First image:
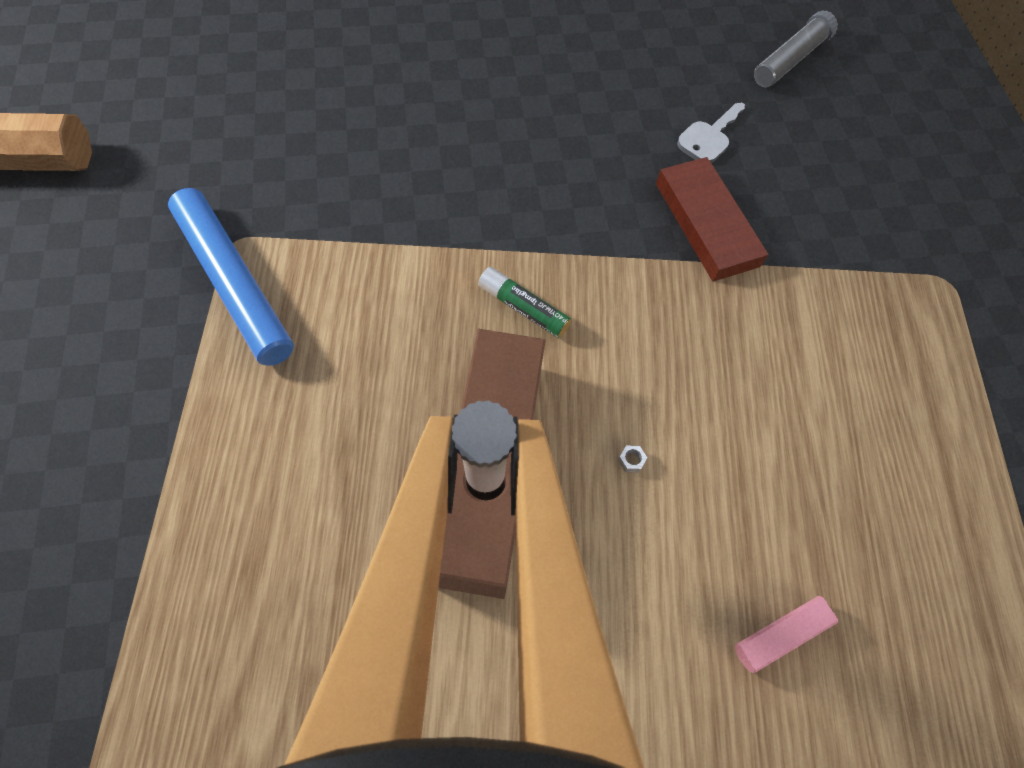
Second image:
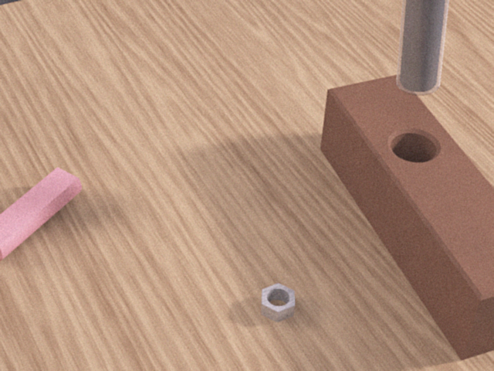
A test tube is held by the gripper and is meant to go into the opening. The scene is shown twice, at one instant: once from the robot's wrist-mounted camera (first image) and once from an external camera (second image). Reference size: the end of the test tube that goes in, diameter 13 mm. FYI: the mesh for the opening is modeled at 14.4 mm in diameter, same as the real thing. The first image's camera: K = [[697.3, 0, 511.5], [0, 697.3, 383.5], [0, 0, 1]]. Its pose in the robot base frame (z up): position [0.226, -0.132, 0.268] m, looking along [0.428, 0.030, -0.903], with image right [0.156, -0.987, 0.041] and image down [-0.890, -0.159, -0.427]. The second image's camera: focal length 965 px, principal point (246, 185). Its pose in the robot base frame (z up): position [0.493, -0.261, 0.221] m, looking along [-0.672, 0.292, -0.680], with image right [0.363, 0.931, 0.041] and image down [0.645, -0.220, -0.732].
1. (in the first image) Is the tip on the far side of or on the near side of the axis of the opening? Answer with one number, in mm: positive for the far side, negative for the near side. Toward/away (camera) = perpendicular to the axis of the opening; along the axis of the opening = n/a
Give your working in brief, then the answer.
The first image: tip at (485, 473), opening at (486, 479)
The second image: tip at (417, 86), opening at (414, 145)
Let g be the gap along the axis, d the offset away from the first image's camera, and s the offset to the right in the first image
s ≈ -0.4 mm
In the first image it looks 2.2 mm out along the axis: 0.3 g + 0.95 d = 2.2
In the second image it looks 17.6 mm out along the axis: 0.77 g - 0.45 d - 0.44 s = 17.6
Solving: g = 20.2 mm, d = -4.1 mm
=> -4.1

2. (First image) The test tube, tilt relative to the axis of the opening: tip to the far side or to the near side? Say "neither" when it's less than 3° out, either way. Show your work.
If it were straight, the test tube would be seen about 18° from end-on
It's seen about 10° from end-on
Its upper end leans 18 - 10 = 8° to the near side, so its tip points to the far side
=> far side

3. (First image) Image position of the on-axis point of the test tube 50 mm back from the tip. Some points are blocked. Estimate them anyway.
(484, 439)

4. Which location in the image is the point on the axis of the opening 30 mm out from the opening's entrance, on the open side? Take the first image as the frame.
(486, 451)

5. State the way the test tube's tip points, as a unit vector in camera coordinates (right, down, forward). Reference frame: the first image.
[-0.03, 0.30, 0.95]

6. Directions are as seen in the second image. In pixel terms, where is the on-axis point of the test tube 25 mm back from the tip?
(424, 9)

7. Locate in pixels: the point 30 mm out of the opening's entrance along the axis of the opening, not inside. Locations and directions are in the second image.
(430, 66)

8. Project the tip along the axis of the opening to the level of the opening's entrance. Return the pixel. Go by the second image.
(407, 137)

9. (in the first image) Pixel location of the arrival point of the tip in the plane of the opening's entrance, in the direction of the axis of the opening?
(484, 490)

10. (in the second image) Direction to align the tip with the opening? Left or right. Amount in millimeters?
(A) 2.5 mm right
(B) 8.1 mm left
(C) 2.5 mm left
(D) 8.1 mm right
A

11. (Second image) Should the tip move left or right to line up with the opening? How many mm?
right, 2.5 mm

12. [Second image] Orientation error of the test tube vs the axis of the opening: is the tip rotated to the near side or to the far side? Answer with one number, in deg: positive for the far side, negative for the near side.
-6
